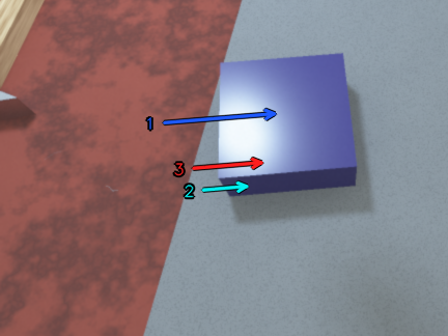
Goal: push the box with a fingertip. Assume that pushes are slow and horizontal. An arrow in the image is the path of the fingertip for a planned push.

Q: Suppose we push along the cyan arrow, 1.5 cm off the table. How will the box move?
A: It slides, and turns counterclockwise by about 15° (seen from above).
